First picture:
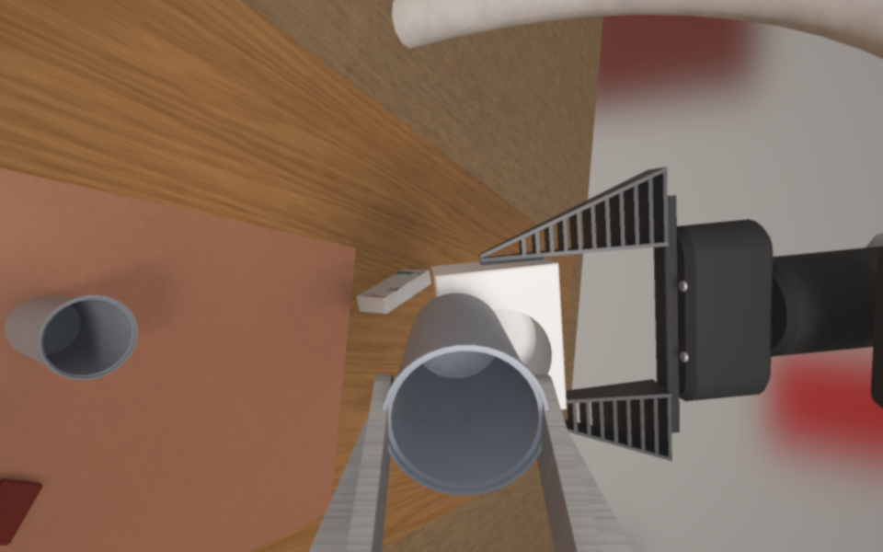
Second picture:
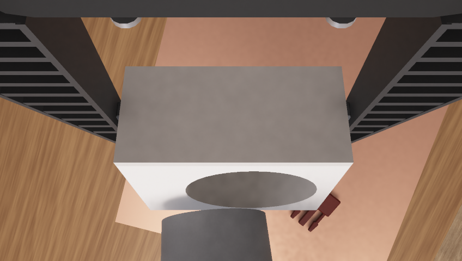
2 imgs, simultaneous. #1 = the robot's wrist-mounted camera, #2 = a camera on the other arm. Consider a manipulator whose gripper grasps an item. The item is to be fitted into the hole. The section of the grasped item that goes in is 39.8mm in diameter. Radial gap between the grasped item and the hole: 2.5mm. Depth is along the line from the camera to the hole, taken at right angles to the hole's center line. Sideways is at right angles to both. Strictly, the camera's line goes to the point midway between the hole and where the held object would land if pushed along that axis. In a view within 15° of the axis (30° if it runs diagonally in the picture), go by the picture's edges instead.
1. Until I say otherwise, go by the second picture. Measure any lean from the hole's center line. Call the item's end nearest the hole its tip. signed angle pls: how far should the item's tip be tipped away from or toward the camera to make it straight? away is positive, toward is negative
+4°
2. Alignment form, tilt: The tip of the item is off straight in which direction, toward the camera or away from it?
The tip is off straight by 4° toward the camera.
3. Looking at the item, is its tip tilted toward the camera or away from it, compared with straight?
toward
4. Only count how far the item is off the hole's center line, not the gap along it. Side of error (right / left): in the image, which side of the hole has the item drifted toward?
Left
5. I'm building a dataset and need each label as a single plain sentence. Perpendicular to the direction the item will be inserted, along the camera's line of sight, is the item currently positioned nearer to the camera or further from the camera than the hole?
It is positioned further from the camera.
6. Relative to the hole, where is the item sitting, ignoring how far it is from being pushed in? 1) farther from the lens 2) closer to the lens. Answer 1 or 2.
1
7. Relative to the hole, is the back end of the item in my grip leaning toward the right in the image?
Yes
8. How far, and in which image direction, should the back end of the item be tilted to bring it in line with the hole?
5° to the left
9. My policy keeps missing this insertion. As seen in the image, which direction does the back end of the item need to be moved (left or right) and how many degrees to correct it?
Left, 5 degrees
